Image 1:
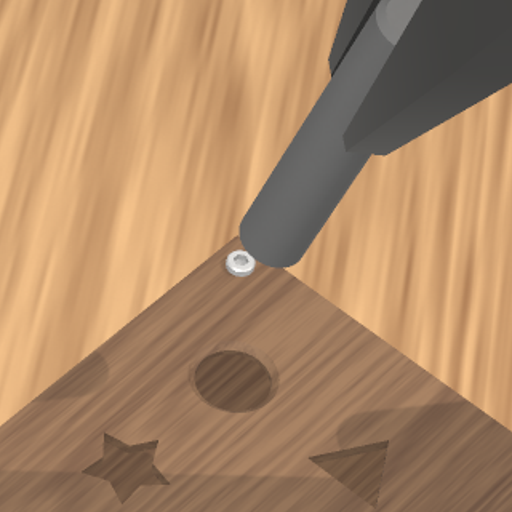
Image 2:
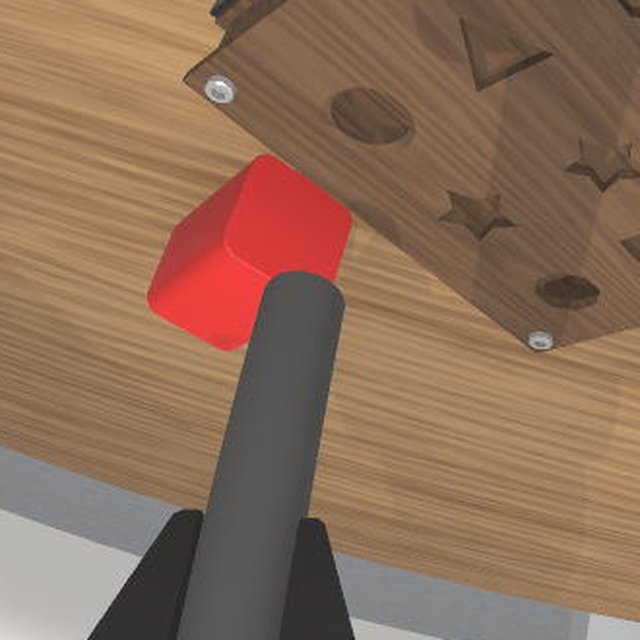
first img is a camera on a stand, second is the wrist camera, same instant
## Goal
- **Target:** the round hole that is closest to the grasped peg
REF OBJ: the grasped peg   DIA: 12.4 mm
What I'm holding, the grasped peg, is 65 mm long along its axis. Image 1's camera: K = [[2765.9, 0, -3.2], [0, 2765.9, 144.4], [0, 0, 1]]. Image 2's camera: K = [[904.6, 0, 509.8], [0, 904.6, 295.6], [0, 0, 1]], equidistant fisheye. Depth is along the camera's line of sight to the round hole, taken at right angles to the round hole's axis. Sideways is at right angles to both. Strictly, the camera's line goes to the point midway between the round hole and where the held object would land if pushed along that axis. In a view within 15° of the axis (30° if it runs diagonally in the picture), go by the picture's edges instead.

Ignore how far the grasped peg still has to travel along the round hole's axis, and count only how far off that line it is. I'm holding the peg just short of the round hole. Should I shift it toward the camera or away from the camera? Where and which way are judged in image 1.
I should shift it toward the camera.

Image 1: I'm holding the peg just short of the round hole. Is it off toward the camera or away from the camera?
It's off away from the camera.

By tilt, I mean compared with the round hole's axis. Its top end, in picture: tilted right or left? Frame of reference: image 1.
right

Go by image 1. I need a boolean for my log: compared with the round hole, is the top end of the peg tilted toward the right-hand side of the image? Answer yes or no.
yes

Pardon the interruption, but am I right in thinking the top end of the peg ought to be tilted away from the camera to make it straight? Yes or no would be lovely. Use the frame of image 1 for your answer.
Yes

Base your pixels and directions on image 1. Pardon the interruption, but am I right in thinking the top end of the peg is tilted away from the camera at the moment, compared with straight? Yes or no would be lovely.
No

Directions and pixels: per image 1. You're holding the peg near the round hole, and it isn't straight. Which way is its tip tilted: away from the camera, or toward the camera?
away

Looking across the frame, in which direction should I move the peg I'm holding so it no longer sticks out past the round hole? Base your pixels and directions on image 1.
To the left.

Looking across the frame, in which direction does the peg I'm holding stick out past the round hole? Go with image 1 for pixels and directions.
To the right.

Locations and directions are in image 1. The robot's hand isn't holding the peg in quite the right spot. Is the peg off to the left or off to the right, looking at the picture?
It's off to the right.
